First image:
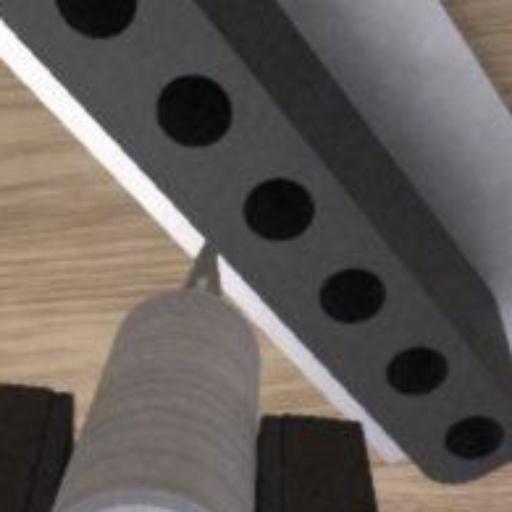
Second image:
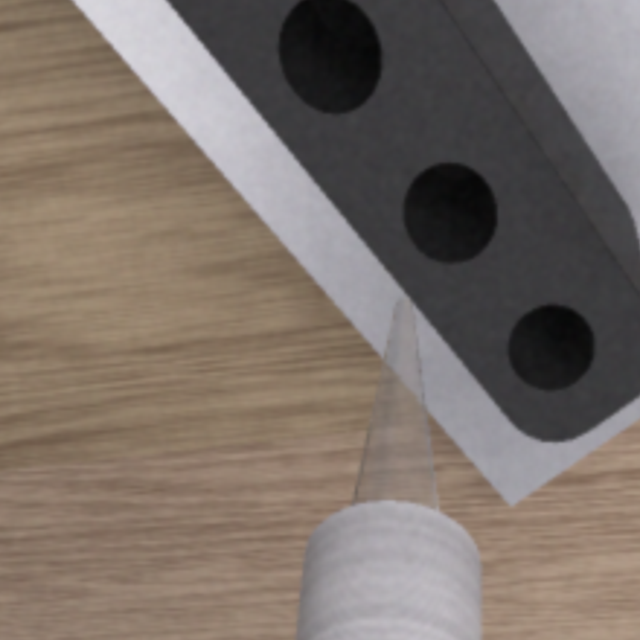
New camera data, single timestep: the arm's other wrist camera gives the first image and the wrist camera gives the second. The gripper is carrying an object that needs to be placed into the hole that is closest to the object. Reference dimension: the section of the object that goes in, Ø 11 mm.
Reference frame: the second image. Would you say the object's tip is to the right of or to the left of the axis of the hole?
Left
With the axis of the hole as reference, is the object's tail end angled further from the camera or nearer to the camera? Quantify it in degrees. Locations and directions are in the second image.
Further, 13°
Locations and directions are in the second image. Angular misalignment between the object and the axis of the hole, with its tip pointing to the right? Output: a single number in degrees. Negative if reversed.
-3
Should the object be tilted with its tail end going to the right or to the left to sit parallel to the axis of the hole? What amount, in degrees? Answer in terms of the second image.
Left, 3°
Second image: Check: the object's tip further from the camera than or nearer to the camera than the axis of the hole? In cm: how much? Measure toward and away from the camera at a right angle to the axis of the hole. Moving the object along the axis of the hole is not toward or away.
Nearer, 0.2 cm
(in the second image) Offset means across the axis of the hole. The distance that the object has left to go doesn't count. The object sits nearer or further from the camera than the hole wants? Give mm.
Nearer, 2 mm.
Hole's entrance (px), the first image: (194, 112)
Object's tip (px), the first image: (209, 246)
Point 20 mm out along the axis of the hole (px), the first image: (188, 161)
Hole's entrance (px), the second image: (450, 214)
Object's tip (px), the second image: (404, 306)
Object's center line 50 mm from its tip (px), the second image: (391, 608)
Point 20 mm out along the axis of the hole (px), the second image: (446, 261)
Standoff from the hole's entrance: 4.3 cm
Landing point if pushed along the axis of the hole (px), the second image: (421, 194)
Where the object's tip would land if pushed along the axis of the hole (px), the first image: (217, 126)
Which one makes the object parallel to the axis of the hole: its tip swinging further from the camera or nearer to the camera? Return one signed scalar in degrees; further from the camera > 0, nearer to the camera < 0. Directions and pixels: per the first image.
-13
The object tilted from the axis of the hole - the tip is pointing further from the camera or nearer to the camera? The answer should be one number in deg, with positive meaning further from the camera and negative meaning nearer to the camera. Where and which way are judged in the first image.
+13
